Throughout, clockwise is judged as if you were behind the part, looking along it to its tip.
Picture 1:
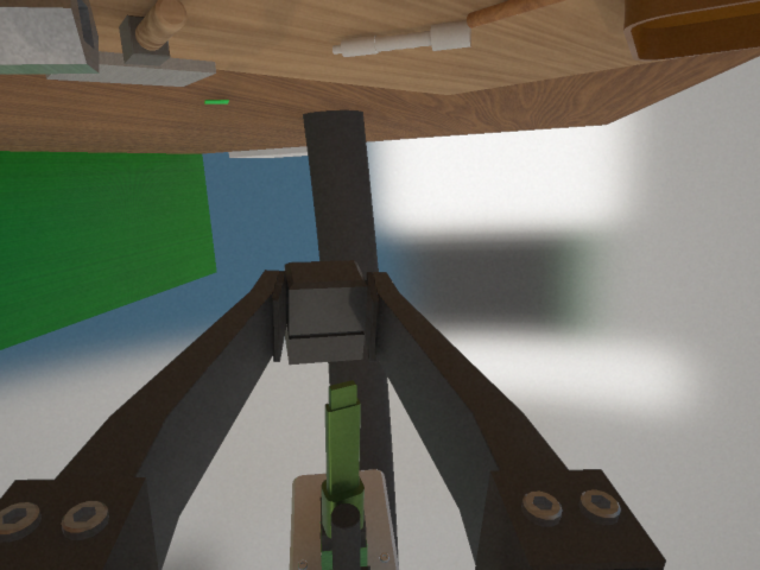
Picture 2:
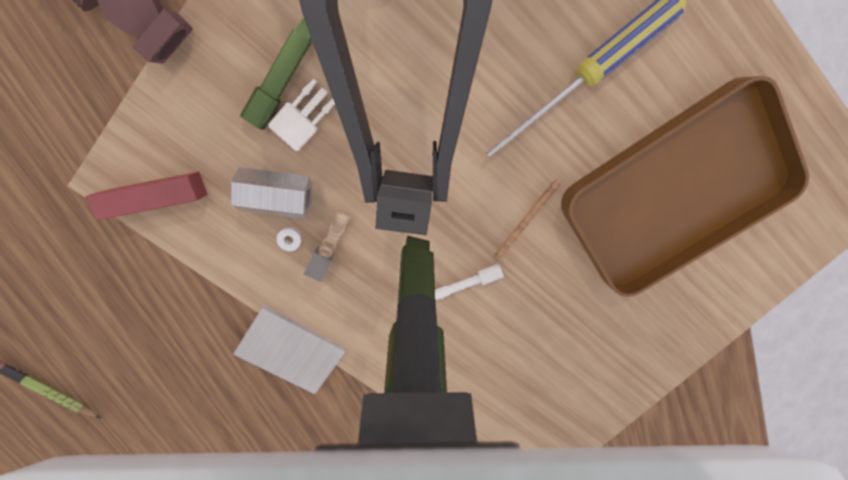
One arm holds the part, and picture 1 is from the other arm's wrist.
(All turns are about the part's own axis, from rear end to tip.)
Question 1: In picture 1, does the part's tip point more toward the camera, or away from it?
toward
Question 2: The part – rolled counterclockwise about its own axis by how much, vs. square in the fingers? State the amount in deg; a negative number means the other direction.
-16.7
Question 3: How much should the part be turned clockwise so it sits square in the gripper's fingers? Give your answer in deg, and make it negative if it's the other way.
-16.7
